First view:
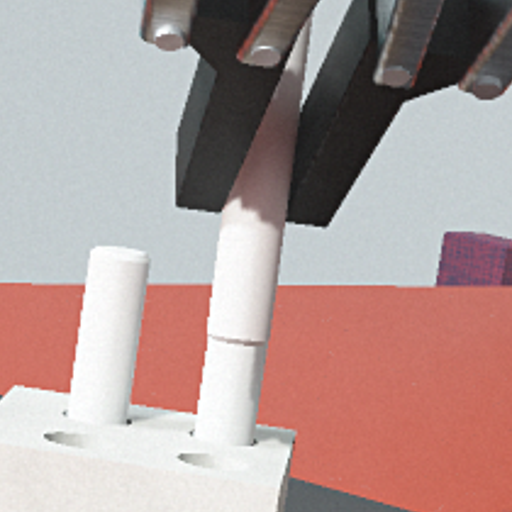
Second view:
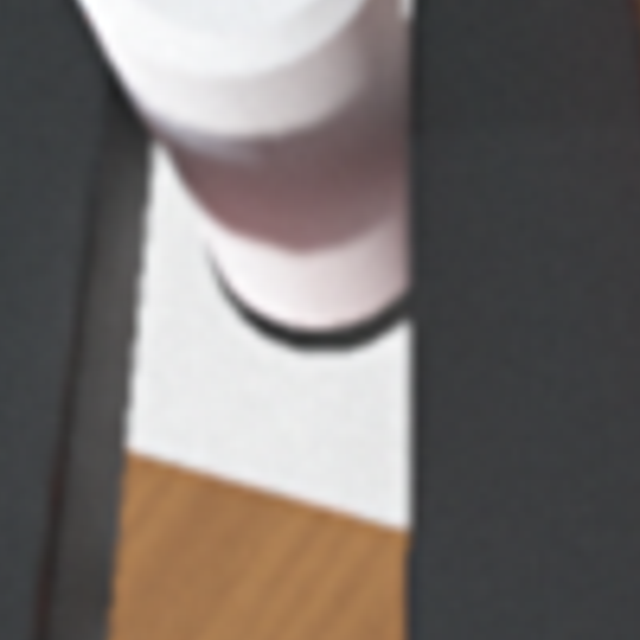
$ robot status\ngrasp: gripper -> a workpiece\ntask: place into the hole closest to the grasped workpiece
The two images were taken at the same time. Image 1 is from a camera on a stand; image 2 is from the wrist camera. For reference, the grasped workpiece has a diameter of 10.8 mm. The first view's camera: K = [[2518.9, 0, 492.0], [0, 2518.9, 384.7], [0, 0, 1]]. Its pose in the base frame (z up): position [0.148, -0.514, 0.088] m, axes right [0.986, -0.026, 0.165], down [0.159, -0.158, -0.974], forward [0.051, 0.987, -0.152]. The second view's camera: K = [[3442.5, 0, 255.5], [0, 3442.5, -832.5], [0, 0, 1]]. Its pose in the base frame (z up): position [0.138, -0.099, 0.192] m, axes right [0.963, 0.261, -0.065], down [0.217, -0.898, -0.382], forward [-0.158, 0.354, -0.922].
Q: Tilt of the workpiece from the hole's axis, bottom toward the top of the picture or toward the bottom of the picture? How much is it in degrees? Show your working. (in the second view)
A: Bottom at [321, 210]
30 mm back along its center line: [280, 80]
If it were straight, that would be at [285, 132]
The difference has a component of 52.0 px toward the top of the picture
At about 25.95 px/mm, that's 52.0 / 25.95 = 2.0 mm
Its top leans asin(2.0 / 30) = 4° that way, so its bottom points toward the bottom of the picture
Answer: down, 4 deg

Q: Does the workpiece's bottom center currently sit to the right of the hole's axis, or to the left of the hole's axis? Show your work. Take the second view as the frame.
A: Bottom at [321, 210], hole at [323, 232]
Gap along the axis ≈ 21.4 mm
Pushed straight in, it lands at [340, 251]
Its miss has a component of 16.3 px to the right
Scale that way ≈ 18.73 px/mm
Offset = 16.3 / 18.73 = 0.9 mm
Answer: right

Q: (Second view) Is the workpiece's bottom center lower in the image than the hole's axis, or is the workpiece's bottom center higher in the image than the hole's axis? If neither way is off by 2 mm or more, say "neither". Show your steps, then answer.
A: Bottom at [321, 210], hole at [323, 232]
Gap along the axis ≈ 21.4 mm
Pushed straight in, it lands at [340, 251]
Its miss has a component of 19.7 px toward the bottom of the picture
Scale that way ≈ 19.56 px/mm
Offset = 19.7 / 19.56 = 1.0 mm
Answer: neither
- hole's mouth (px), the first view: [213, 461]
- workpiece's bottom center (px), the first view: [237, 342]
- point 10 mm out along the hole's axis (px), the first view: [221, 405]
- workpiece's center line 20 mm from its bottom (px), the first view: [252, 227]
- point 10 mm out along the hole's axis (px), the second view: [314, 213]
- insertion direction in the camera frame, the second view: [0.06, 0.38, 0.92]
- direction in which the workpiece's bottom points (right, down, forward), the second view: [0.07, 0.44, 0.89]
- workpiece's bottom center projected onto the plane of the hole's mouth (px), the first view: [219, 463]
